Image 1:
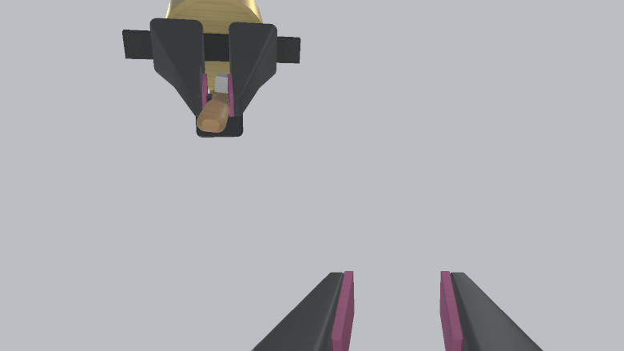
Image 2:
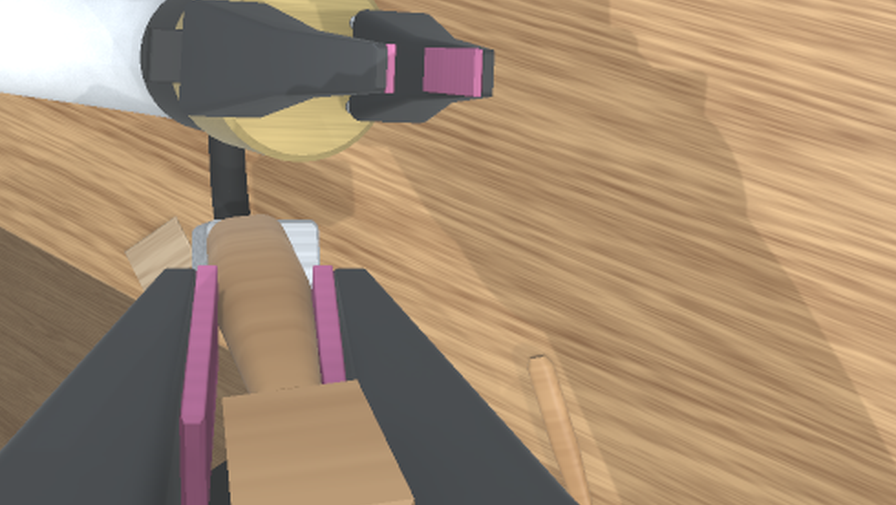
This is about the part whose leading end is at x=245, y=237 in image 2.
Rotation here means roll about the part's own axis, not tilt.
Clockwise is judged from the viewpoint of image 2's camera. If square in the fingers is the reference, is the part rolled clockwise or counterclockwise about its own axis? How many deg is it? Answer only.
6° counterclockwise
